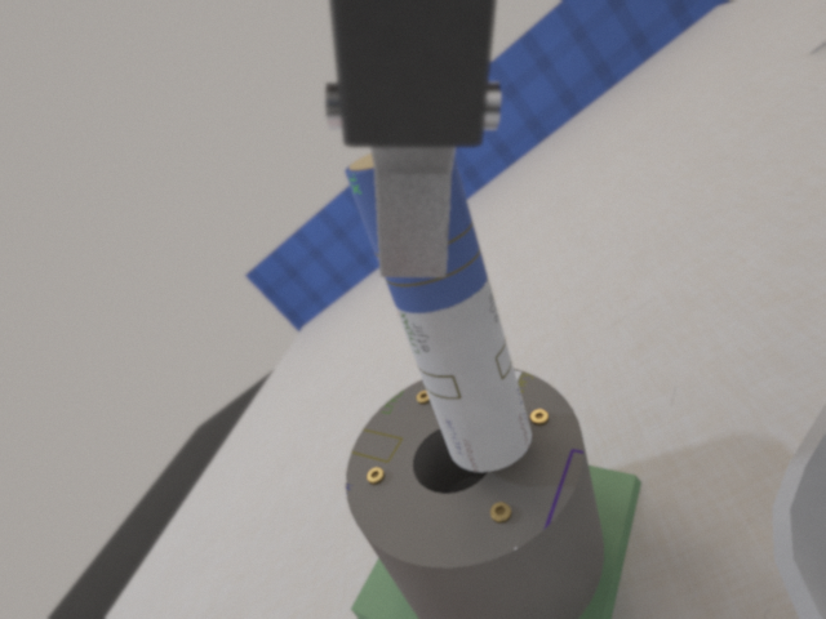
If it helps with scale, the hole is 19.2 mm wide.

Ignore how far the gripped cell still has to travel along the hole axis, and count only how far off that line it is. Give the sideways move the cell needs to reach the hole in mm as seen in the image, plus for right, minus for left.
-9.0 mm
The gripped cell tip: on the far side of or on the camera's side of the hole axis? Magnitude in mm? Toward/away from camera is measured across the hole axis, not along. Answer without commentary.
2.5 mm to the camera's side
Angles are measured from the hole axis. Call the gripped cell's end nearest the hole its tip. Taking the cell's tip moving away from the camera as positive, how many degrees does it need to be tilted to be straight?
7°
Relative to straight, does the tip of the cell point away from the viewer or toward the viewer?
toward
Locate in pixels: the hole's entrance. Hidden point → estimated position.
[452, 456]
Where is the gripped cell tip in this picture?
[490, 441]
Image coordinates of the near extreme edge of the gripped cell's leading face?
[502, 469]
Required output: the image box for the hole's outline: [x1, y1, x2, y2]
[412, 423, 494, 493]
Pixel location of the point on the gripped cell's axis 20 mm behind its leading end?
[466, 368]
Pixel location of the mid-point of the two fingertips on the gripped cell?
[412, 228]
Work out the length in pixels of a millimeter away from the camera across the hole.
3.5
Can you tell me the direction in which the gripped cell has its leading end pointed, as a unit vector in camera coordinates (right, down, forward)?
[0.30, 0.85, 0.43]
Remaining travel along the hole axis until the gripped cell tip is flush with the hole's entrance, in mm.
3.2 mm
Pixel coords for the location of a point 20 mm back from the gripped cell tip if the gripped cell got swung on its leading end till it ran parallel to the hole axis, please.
[467, 376]
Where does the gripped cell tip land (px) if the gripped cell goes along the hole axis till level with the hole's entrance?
[493, 450]
